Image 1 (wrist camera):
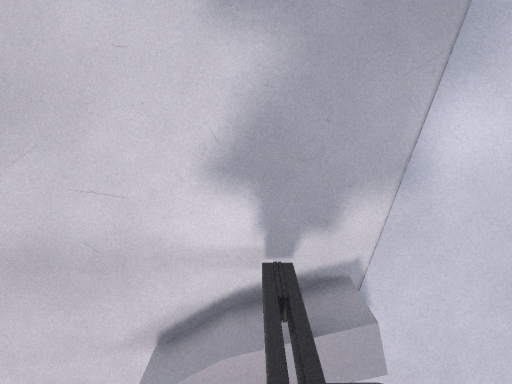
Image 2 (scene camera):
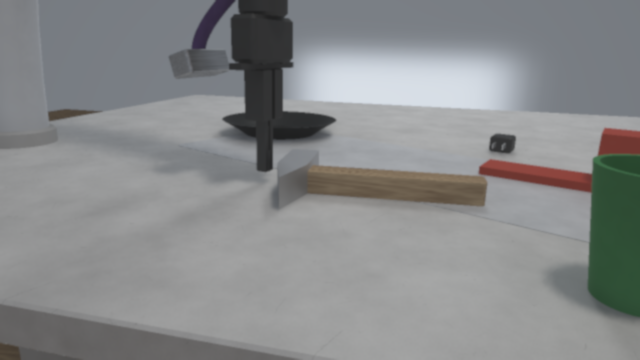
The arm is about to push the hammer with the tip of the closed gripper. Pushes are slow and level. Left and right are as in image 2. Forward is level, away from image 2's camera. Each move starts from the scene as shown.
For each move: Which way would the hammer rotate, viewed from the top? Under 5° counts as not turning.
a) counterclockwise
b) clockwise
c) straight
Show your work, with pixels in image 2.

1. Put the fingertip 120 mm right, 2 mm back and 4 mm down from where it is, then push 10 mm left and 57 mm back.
Center of mass: (304, 174)
Path: (380, 177) to (378, 193)
Looking along the push, its line passes 74 mm left of the center of mass.
Pushing on the left turns it clockwise.
Answer: b

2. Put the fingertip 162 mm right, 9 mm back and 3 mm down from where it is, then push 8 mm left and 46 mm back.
Center of mass: (304, 174)
Path: (423, 179) to (425, 192)
Looking along the push, its line passes 117 mm left of the center of mass.
Pushing on the left turns it clockwise.
Answer: b

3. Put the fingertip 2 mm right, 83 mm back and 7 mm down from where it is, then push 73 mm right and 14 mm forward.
Center of mass: (304, 174)
Path: (256, 202) to (340, 199)
Looking along the push, its line passes 54 mm right of the center of mass.
Pushing on the right turns it counterclockwise.
Answer: a
